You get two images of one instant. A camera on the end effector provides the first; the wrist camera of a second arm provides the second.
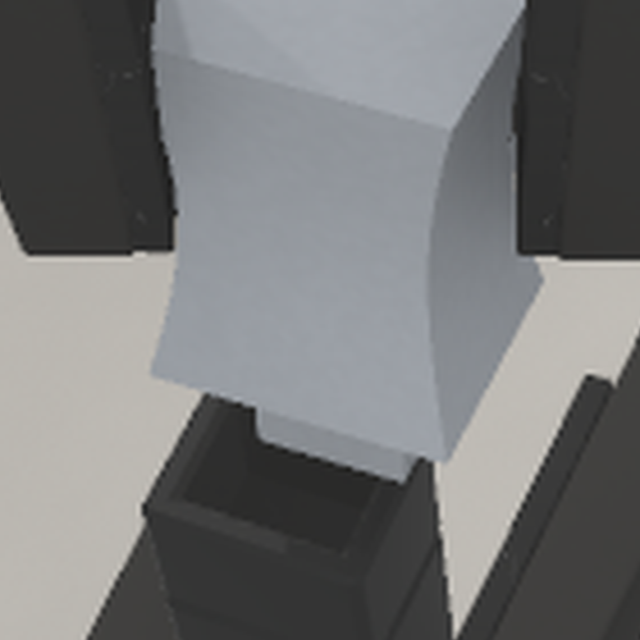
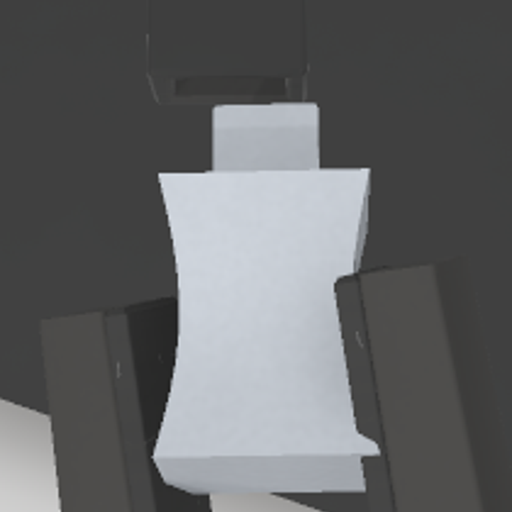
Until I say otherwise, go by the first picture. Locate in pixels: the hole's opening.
(285, 472)
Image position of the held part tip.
(351, 427)
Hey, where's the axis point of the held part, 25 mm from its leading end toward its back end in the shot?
(343, 56)
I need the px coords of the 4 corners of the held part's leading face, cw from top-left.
(301, 373), (439, 414), (402, 482), (262, 440)
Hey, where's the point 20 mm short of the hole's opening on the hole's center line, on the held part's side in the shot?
(239, 242)
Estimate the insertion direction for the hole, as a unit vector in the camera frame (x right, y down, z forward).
[0.07, 0.51, 0.86]
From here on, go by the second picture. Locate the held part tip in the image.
(266, 117)
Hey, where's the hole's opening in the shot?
(228, 90)
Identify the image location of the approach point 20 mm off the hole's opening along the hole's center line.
(228, 333)
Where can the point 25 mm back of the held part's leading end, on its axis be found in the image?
(269, 423)
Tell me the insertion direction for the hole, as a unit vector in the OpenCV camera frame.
[0.00, -0.97, 0.23]
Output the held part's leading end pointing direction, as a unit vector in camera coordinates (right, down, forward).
[-0.01, -0.92, 0.39]
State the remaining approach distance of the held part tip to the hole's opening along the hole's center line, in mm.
2.9 mm
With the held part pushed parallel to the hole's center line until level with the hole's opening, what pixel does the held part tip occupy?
(266, 83)
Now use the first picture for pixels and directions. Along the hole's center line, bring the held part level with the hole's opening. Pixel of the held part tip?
(356, 457)
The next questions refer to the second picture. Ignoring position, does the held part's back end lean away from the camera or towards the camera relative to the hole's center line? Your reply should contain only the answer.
Towards
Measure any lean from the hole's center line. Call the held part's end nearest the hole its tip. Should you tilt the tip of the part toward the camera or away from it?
toward
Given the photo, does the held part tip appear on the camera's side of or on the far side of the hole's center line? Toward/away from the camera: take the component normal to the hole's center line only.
Camera's side
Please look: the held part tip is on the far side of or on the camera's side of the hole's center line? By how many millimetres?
Camera's side, 2.2 mm
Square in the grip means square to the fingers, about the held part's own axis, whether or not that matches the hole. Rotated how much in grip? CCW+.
-21°
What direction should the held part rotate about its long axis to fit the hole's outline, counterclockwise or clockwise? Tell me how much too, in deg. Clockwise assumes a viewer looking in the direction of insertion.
Clockwise, 2°
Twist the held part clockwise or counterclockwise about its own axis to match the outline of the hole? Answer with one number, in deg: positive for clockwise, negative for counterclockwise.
+2
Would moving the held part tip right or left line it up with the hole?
Left
